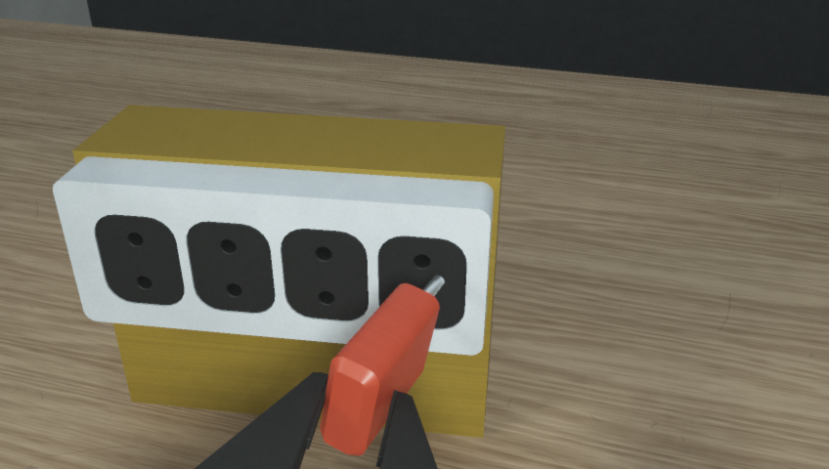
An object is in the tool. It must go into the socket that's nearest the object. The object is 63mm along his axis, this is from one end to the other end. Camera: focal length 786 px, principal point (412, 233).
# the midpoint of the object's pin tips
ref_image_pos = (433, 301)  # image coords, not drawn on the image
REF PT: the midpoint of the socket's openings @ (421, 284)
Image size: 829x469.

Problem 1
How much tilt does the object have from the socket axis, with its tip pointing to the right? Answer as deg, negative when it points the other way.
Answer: 18
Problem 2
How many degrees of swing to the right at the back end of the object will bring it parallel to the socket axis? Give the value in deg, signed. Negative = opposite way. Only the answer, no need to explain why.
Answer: 18
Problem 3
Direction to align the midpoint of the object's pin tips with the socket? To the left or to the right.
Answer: left
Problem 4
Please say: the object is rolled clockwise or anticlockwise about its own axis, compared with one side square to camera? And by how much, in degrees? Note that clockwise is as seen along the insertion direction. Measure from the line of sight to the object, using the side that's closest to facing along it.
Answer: anticlockwise, 19 degrees
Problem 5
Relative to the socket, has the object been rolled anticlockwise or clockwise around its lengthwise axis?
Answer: clockwise
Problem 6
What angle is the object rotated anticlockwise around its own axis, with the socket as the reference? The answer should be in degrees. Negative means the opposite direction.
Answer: -11
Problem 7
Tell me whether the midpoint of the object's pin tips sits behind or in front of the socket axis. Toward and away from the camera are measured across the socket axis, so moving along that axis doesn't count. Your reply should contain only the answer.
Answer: behind
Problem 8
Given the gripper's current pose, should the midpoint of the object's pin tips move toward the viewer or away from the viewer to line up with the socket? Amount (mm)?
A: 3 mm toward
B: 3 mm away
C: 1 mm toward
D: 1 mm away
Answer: C
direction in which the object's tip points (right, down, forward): [0.43, -0.45, 0.78]
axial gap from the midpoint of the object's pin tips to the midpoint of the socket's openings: 6 mm
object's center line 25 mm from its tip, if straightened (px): (424, 345)
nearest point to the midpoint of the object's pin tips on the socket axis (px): (419, 294)
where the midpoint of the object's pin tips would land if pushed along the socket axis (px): (435, 290)
